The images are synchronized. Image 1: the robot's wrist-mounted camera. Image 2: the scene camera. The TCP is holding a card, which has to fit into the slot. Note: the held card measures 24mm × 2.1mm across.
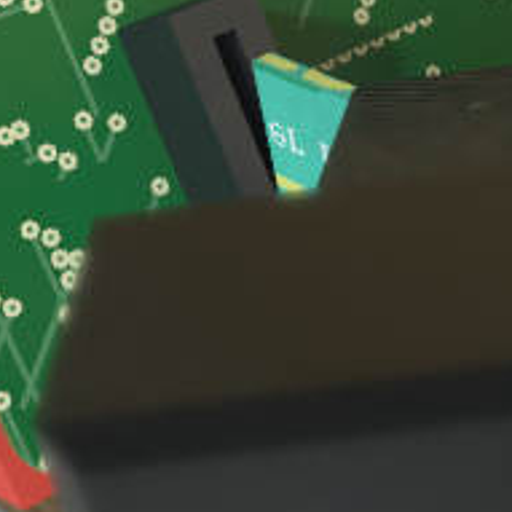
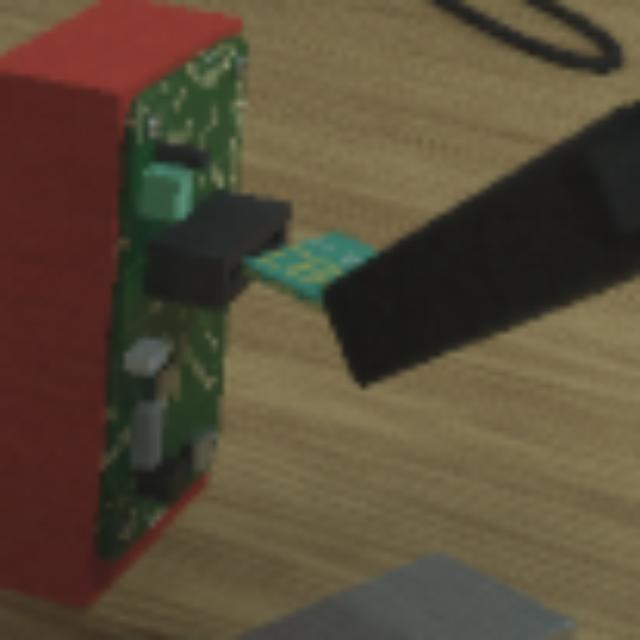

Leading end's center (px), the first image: (283, 172)
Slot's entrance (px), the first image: (271, 150)
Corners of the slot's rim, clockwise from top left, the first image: (212, 37), (234, 28), (326, 257), (306, 268)
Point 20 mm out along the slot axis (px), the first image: (372, 144)
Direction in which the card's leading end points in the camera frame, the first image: [-0.69, -0.30, 0.66]
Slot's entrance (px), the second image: (257, 255)
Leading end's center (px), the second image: (288, 251)
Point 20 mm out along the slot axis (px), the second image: (368, 278)
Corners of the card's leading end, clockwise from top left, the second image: (240, 261), (335, 230), (334, 242), (239, 273)
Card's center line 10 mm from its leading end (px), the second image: (333, 272)
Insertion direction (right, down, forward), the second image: [-0.94, -0.14, 0.30]
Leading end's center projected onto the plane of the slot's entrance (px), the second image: (255, 244)
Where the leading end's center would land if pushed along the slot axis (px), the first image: (255, 172)
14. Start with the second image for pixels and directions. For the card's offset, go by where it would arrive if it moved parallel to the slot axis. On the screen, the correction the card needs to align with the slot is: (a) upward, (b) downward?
(b) downward
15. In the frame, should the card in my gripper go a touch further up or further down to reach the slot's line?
down
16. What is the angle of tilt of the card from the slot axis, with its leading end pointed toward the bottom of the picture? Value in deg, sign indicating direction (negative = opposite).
-10.8
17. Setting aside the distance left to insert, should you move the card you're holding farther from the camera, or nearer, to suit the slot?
Farther
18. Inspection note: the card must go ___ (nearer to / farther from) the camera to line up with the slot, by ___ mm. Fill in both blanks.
Farther from, 2.2 mm
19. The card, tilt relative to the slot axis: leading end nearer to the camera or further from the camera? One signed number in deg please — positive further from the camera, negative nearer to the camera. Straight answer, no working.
18.3
